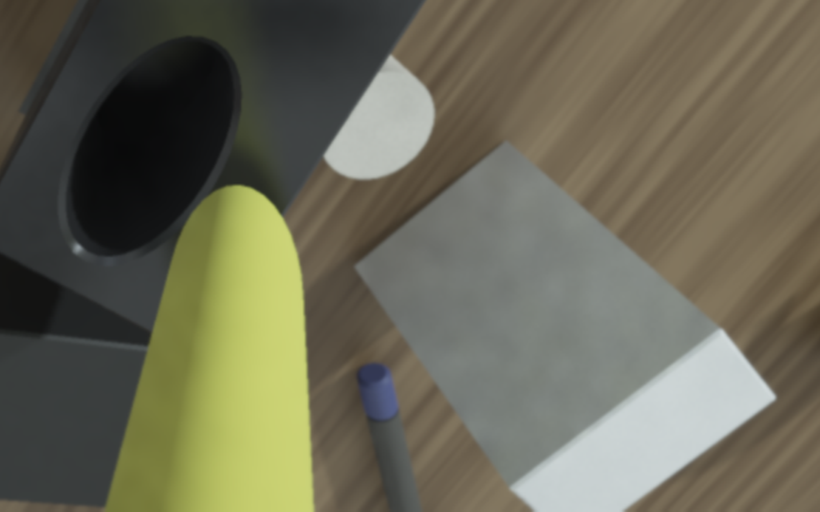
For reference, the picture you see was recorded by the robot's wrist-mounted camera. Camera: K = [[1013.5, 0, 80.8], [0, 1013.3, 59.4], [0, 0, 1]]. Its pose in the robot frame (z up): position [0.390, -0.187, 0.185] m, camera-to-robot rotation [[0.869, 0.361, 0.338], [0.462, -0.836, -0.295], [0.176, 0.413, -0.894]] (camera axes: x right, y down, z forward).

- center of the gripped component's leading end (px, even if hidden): (233, 308)
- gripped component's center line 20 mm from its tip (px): (226, 380)
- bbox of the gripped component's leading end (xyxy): [175, 192, 293, 418]
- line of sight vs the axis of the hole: 21.6°
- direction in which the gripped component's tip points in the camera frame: [0.19, -0.20, 0.96]
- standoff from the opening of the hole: 8.2 mm
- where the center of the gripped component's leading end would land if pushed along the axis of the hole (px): (231, 279)

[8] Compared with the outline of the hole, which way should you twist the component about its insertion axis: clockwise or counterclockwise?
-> Twist it clockwise.

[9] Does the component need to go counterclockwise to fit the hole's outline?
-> No

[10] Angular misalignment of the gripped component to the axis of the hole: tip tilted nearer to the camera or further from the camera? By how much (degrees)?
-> 4.7° further

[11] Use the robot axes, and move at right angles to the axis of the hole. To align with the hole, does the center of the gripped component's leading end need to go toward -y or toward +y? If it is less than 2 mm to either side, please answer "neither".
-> +y

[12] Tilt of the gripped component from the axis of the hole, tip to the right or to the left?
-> right

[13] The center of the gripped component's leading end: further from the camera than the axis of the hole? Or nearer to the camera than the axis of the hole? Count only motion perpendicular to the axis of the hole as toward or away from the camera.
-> further

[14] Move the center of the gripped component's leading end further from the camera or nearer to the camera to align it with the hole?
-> nearer

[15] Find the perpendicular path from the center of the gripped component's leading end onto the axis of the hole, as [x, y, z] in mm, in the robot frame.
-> [-19.0, 10.9, -6.3]

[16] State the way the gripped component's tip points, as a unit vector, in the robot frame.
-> [0.42, -0.03, -0.91]
